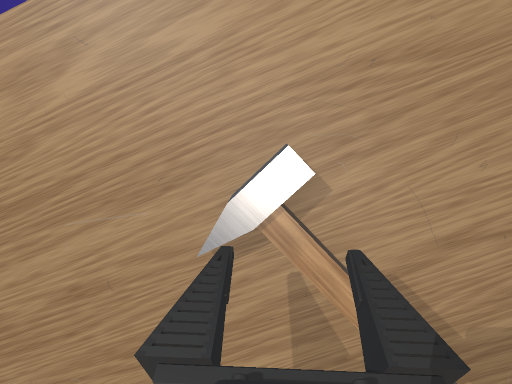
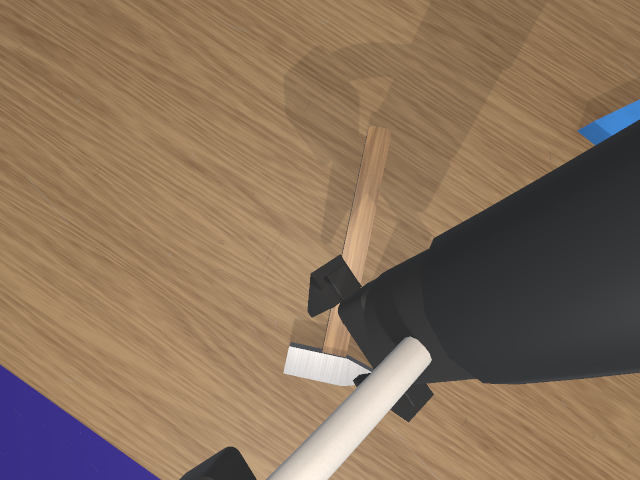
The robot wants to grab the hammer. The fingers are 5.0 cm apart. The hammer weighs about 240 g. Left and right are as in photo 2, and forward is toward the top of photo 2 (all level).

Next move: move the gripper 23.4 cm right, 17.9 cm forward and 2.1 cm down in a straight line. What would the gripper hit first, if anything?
Nothing
